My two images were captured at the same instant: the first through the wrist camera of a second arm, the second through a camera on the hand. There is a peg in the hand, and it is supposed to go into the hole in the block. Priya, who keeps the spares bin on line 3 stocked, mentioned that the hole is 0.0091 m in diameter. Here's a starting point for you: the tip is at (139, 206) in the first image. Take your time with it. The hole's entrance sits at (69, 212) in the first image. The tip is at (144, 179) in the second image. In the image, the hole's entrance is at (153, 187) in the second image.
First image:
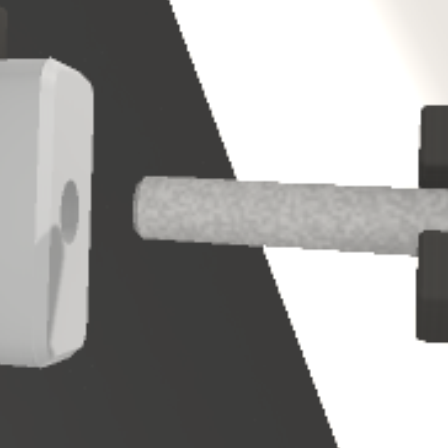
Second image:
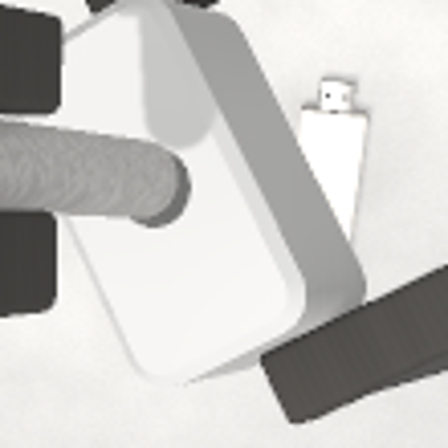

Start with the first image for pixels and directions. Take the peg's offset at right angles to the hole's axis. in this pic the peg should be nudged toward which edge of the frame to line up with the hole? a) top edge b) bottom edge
b
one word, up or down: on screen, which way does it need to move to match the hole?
down
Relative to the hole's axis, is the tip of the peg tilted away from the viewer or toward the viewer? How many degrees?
1° away
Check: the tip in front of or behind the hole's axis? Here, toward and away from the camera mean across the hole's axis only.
in front
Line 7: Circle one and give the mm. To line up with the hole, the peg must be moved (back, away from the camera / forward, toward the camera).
Back, away from the camera, 3.4 mm
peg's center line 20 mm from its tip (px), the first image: (297, 215)
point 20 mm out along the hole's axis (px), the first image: (216, 216)
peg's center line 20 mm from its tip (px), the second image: (59, 171)
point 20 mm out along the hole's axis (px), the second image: (74, 186)
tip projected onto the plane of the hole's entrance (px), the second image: (182, 180)
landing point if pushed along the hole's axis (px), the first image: (63, 204)
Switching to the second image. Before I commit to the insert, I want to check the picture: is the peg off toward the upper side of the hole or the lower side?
It's off toward the upper side in the picture.
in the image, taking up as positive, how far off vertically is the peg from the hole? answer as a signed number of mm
+0.8 mm
